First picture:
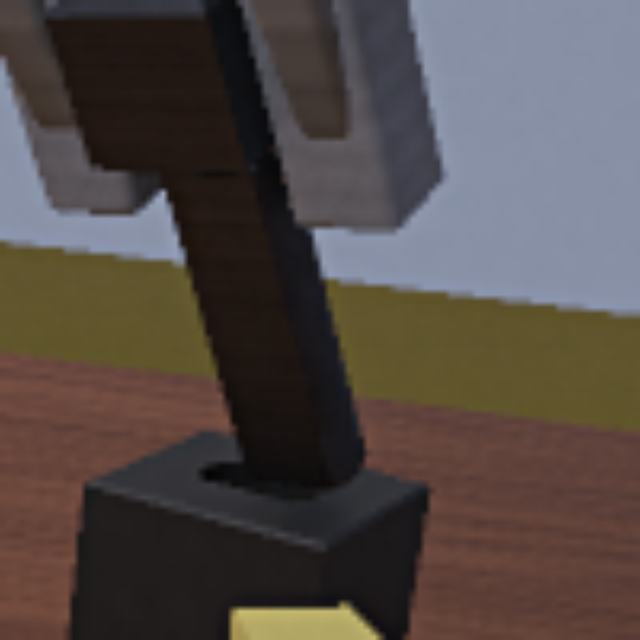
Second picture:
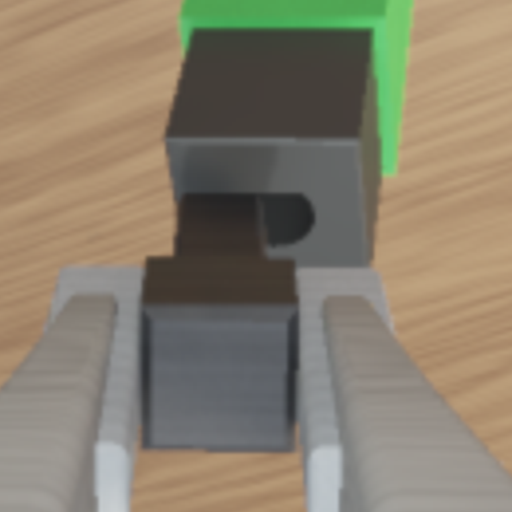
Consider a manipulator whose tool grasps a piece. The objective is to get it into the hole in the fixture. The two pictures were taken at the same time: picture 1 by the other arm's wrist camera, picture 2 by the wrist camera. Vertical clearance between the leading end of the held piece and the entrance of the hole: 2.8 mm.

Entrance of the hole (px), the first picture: (260, 481)
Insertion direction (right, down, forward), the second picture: [0.17, -0.63, 0.76]
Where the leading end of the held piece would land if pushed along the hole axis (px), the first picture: (302, 502)
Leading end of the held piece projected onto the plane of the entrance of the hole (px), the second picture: (223, 197)
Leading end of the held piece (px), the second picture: (219, 216)
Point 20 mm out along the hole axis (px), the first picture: (293, 234)
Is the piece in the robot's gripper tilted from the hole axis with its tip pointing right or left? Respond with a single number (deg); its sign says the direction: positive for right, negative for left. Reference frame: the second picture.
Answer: -4
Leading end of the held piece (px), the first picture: (307, 467)
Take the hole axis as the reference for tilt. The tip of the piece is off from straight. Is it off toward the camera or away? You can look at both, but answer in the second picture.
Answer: away
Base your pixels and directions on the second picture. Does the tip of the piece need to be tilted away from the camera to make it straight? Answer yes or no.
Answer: no
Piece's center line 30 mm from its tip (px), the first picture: (215, 124)
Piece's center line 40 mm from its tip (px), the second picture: (218, 371)
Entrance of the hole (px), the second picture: (268, 213)
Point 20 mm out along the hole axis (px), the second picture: (243, 354)
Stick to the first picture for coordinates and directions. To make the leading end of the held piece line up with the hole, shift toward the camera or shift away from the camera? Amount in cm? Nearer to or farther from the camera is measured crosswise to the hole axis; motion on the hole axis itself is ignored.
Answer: Away, 0.38 cm
